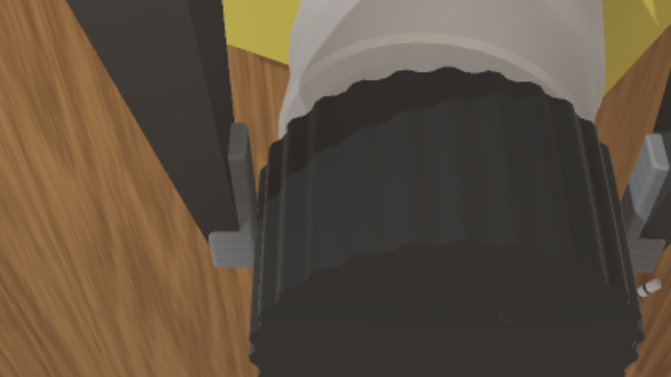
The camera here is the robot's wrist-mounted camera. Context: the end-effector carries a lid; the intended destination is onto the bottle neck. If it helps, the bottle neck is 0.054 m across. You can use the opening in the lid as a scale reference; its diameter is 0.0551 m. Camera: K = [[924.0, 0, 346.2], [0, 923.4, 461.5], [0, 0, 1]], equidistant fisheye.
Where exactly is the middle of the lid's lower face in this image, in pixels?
(437, 195)
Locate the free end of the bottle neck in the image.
(434, 158)
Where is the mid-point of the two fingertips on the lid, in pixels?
(437, 250)
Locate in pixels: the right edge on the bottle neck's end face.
(584, 181)
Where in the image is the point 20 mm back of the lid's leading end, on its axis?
(443, 296)
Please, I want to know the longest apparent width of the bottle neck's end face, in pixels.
306 px
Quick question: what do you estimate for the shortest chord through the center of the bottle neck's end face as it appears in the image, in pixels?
203 px
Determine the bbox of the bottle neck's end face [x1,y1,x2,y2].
[283, 43, 587, 249]
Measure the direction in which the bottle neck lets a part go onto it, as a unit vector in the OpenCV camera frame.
[0.15, -0.91, 0.39]
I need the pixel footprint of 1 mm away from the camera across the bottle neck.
3.9
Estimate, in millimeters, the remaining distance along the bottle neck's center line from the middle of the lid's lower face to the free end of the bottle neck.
7 mm
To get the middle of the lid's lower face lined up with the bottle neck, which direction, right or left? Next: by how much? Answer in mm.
Left, 1 mm
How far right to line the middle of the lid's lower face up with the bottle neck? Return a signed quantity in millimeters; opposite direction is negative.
-1
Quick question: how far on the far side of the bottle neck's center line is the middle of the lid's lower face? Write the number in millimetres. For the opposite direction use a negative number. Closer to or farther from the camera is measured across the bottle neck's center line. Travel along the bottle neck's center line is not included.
+1
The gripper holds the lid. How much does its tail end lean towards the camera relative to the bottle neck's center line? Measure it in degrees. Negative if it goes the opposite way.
0
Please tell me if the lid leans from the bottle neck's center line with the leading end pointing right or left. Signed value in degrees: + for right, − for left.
-9
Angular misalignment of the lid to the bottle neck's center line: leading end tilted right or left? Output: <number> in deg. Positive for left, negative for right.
+9
